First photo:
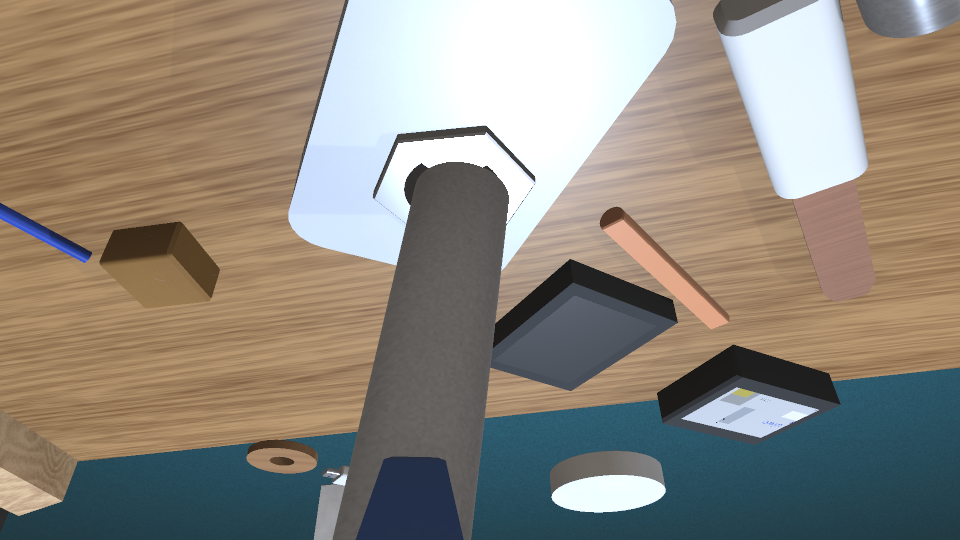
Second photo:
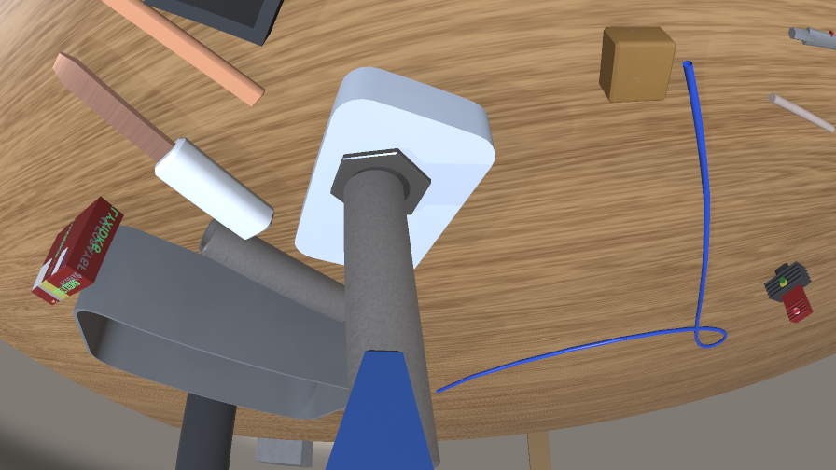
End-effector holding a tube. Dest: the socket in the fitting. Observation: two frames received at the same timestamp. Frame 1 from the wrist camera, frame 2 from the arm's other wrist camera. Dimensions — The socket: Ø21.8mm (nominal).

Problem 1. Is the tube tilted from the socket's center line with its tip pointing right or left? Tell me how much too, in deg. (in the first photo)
right, 7°
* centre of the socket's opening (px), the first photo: (453, 191)
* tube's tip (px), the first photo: (461, 196)
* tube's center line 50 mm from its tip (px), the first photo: (425, 405)
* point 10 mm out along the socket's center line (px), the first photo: (452, 225)
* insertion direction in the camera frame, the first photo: [-0.01, -0.79, 0.61]
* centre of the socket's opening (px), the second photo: (379, 189)
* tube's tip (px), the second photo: (373, 191)
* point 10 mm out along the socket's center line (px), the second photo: (377, 210)
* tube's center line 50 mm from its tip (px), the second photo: (382, 320)
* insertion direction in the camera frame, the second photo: [-0.01, -0.79, 0.61]
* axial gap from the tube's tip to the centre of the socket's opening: 1.4 mm
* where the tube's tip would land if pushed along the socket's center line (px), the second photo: (374, 189)
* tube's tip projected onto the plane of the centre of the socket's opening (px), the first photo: (461, 191)
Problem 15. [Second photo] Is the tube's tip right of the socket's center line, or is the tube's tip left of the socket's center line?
left
